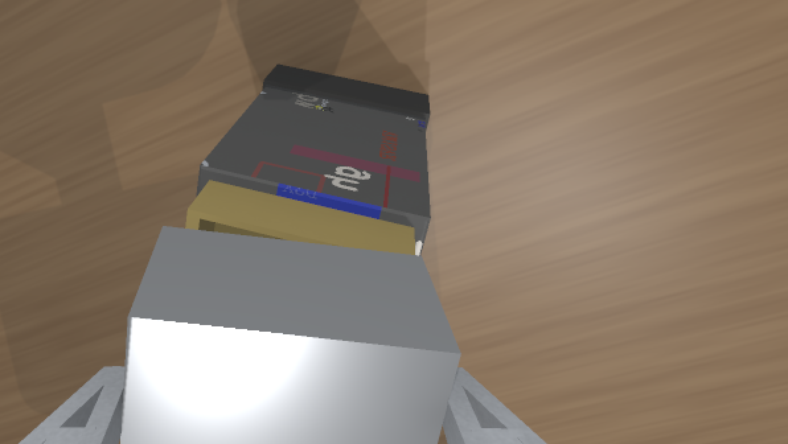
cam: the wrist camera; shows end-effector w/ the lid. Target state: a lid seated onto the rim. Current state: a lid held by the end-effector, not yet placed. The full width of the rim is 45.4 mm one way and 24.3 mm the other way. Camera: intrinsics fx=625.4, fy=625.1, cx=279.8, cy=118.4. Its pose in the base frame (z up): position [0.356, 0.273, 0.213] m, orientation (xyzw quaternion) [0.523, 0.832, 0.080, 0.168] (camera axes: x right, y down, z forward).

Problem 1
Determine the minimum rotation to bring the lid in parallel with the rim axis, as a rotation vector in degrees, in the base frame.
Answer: [10, 5, 0]
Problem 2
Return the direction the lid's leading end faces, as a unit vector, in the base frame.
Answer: [0.08, -0.18, -0.98]
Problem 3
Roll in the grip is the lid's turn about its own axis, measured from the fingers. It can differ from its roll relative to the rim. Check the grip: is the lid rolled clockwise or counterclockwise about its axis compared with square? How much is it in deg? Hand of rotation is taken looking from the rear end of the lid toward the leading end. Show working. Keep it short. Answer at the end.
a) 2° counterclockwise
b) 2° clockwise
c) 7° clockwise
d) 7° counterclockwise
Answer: Across its leading end, its midline runs from [158, 288] to [407, 316]
Square in the fingers, that would run from [158, 302] to [409, 302]
So it's rolled about 7° clockwise
Answer: c
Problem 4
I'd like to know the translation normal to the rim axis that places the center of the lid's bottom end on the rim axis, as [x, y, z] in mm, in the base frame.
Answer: [-0.1, 0.0, 0.0]
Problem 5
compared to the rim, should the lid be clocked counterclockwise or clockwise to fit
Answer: clockwise
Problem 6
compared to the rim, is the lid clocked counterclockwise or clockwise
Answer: counterclockwise
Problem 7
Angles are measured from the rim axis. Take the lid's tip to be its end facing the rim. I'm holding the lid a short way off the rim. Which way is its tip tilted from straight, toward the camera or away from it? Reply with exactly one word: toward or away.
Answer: away
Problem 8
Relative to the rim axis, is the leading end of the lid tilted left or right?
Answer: Left
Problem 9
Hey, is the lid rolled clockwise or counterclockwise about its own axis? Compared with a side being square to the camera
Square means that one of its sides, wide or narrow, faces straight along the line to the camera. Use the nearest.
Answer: Clockwise
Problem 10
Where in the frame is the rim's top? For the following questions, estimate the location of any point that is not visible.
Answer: [288, 287]
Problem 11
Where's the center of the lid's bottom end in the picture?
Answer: [283, 302]
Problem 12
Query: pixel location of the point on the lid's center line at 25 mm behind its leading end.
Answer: [283, 398]
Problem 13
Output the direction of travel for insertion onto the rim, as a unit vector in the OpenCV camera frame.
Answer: [0.20, -0.31, 0.93]
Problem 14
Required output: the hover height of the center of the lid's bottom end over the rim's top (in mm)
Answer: 5.0 mm
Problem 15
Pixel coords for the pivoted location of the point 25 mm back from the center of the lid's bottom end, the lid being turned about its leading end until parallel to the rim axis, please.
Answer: [253, 395]
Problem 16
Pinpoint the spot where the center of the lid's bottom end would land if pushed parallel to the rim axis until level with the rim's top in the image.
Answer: [288, 288]
